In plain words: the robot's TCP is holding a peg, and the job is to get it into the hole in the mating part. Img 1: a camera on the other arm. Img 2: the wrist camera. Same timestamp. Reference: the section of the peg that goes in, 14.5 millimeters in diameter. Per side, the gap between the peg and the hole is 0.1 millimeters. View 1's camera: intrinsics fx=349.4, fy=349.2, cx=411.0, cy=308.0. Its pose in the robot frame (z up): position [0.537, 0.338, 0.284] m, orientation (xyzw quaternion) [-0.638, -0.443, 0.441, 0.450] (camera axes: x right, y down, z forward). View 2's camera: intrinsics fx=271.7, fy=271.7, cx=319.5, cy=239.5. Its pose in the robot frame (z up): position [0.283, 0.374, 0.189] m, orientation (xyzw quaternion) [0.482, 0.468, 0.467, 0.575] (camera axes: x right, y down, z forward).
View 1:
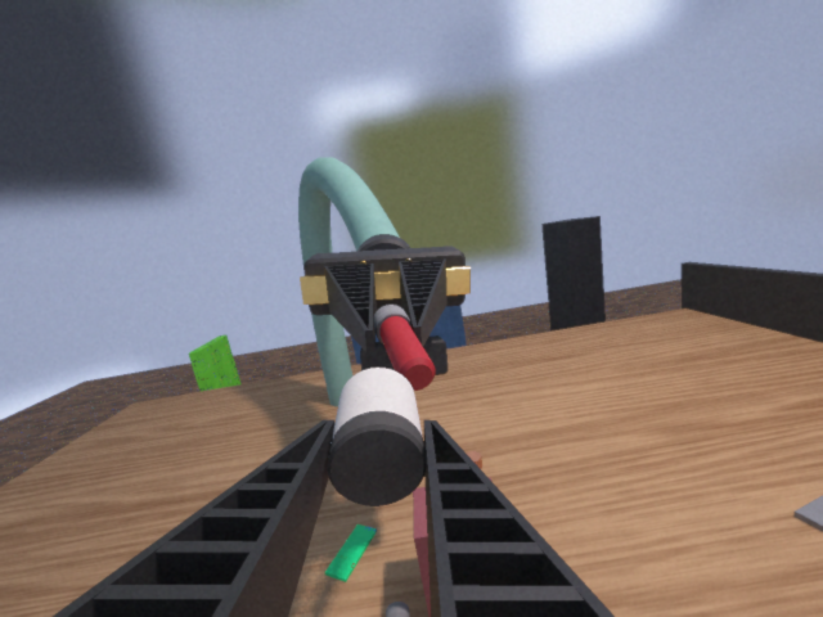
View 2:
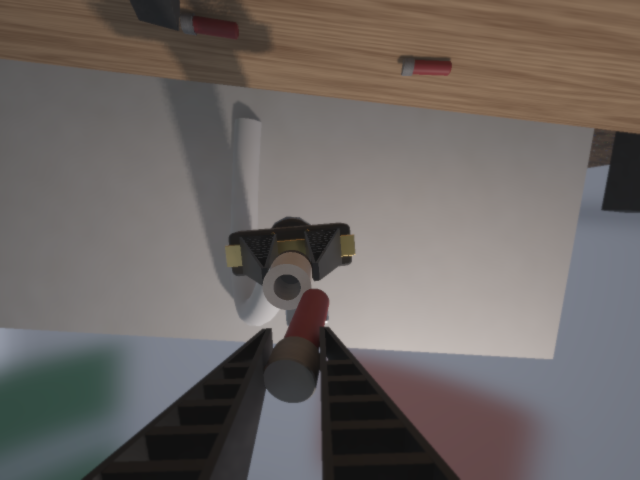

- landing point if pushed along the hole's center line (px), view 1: [420, 388]
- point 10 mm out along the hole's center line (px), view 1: [377, 387]
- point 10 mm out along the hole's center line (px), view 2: [284, 294]
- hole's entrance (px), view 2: [287, 287]
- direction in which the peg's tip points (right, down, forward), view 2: [0.15, -0.28, 0.95]
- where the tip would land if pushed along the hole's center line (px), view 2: [315, 293]
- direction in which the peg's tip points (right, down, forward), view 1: [0.25, 0.35, -0.90]
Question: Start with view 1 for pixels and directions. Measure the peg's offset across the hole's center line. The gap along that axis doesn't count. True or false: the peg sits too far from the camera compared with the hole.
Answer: False
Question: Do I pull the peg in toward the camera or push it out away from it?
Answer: Push it out away from the camera, 3.2 mm.
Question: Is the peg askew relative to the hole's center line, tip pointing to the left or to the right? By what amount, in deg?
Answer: right, 9°
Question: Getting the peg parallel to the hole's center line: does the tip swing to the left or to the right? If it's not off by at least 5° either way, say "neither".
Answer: left
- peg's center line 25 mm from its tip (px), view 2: [306, 328]
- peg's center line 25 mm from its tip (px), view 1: [402, 346]
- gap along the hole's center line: 8.1 mm
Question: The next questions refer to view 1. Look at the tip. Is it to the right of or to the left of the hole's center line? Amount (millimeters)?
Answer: right, 15.5 mm
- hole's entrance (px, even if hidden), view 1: [377, 401]
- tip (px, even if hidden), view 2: [315, 299]
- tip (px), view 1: [418, 377]
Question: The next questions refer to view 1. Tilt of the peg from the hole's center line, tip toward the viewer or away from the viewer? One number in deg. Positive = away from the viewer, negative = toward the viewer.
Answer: 5
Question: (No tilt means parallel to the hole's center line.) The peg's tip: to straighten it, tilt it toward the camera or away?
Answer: Toward, by 5°.
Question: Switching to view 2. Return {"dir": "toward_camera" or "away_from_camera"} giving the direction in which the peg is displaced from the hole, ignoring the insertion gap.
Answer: {"dir": "away_from_camera"}
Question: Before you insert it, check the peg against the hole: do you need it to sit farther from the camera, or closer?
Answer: Closer
